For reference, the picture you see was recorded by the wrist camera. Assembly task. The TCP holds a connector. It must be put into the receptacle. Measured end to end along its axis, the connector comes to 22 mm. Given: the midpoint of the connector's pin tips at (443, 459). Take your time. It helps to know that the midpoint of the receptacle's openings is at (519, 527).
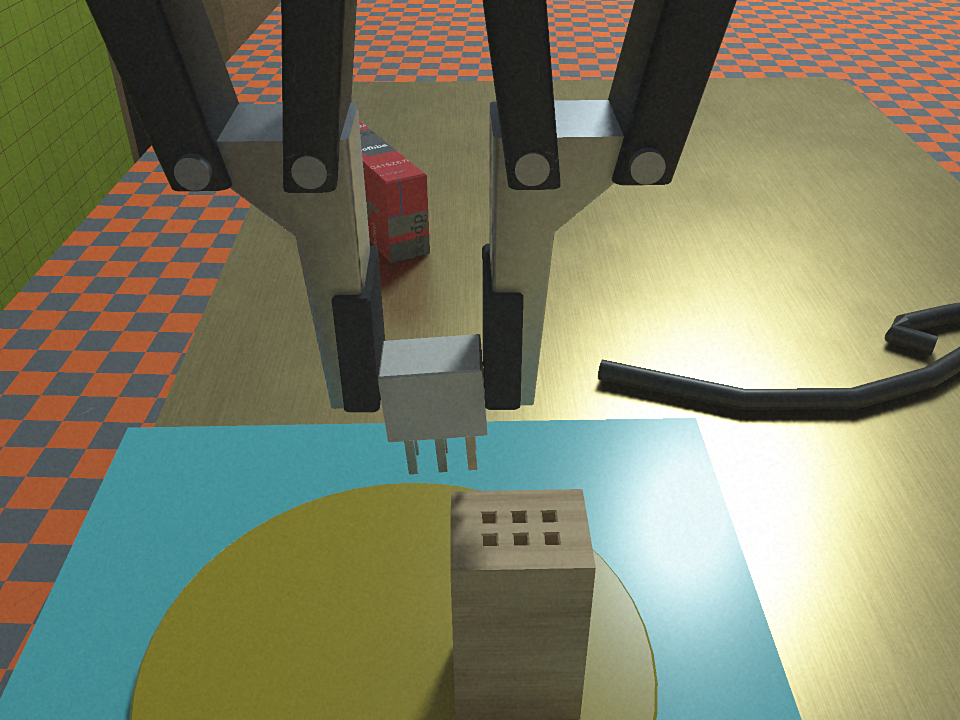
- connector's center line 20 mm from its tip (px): (431, 363)
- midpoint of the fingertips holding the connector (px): (433, 380)
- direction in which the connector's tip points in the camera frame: [0.07, 0.84, 0.54]
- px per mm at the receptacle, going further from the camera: 4.4
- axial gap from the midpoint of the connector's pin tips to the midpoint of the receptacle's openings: 5 mm
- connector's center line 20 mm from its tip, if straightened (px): (439, 366)
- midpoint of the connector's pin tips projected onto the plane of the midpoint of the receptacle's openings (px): (444, 481)
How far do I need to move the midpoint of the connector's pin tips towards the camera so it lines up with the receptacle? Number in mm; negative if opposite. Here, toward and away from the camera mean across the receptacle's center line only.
11
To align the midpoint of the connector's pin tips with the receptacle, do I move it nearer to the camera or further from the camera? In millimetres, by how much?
nearer, 11 mm
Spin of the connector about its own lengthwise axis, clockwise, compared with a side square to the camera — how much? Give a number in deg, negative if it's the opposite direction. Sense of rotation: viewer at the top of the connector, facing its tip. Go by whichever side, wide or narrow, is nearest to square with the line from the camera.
5
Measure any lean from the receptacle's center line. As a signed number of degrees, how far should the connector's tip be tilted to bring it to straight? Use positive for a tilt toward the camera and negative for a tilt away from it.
-2°
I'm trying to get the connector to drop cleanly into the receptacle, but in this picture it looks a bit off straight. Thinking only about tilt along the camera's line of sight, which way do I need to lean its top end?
Toward the camera
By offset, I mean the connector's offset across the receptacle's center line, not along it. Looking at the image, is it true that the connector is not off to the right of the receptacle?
Yes
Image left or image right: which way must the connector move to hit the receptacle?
Image right
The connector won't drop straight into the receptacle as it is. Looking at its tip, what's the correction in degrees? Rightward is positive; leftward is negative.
-4°
